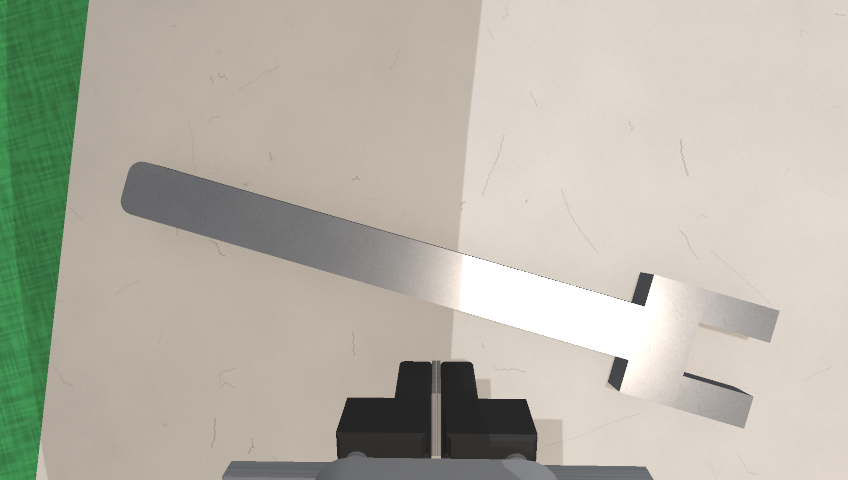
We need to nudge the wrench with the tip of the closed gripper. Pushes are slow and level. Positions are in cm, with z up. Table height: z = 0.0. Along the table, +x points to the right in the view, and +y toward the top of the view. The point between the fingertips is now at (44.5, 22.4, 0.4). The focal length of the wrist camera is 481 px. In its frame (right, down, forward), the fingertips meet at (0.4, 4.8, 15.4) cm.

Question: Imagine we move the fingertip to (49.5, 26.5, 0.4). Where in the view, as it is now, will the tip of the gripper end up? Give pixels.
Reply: (595, 261)

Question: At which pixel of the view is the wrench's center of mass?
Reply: (467, 282)

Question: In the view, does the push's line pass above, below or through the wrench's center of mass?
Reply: Below it

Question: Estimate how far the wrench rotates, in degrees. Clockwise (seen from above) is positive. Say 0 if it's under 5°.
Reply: -18

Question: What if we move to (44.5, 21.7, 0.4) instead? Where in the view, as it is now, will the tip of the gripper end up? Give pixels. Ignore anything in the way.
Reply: (436, 411)

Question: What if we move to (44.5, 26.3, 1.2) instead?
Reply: (436, 268)

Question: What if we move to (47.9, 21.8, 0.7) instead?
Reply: (547, 413)
